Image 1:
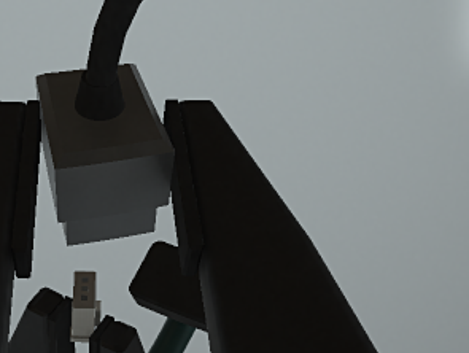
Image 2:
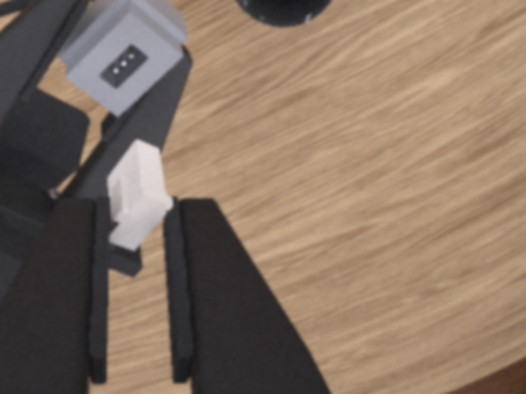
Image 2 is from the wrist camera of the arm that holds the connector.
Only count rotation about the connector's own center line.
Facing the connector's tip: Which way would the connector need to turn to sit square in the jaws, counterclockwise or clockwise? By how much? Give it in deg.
Clockwise, 29.7 degrees

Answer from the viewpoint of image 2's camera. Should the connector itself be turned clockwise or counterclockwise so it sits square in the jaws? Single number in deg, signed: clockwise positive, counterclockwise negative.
-29.7
